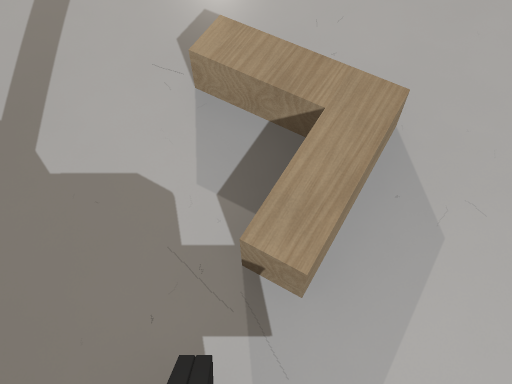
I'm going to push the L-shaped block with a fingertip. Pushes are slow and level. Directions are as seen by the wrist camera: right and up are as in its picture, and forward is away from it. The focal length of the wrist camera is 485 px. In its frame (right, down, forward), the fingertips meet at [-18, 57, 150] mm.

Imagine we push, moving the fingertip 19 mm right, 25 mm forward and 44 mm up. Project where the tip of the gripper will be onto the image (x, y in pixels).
[258, 229]

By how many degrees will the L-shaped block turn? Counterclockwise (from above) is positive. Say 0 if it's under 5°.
0
